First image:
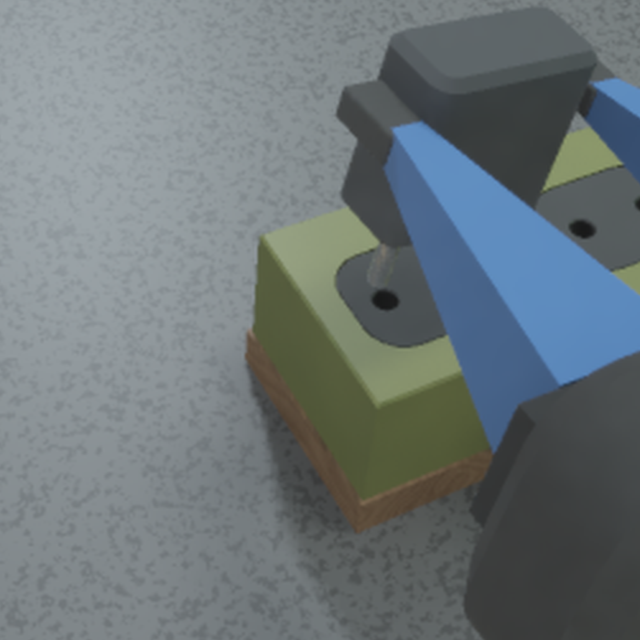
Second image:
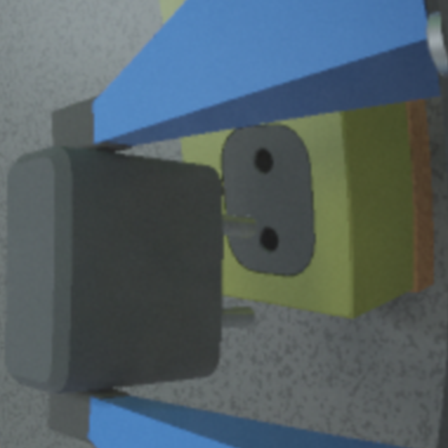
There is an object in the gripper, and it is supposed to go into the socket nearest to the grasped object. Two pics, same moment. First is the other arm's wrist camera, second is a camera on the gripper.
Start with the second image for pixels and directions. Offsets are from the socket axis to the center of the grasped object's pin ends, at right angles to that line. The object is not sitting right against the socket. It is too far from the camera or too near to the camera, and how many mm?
Too near to the camera, by 8 mm.
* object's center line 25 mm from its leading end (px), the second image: [169, 271]
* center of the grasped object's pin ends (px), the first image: [412, 271]
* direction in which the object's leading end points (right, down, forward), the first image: [-0.25, 0.75, 0.61]
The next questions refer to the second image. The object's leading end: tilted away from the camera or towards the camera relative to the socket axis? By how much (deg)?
2.3 degrees away
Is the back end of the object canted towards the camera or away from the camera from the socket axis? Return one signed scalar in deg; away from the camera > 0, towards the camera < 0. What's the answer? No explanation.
-2.3
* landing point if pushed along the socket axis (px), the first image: [401, 339]
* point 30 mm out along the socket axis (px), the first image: [440, 189]
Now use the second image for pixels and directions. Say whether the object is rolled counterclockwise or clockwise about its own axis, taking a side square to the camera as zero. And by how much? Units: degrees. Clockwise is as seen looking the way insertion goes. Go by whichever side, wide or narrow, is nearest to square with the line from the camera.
0.1 degrees clockwise
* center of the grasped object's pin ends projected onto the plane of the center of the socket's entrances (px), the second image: [305, 254]
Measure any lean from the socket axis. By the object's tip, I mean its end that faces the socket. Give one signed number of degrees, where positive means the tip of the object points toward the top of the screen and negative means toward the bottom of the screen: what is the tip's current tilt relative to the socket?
-10.8
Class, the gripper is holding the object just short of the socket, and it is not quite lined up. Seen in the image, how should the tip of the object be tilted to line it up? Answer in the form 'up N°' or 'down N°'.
up 10.8°
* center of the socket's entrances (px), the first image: [422, 286]
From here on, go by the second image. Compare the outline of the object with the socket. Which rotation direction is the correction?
Clockwise
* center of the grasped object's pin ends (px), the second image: [250, 271]
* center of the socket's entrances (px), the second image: [266, 200]
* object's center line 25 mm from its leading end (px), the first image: [448, 177]
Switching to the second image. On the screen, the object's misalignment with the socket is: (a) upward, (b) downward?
(b) downward
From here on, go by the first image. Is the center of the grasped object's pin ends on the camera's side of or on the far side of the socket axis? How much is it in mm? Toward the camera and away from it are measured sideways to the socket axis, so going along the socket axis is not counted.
16 mm to the camera's side
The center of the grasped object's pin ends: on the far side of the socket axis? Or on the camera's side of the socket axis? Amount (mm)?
16 mm to the camera's side
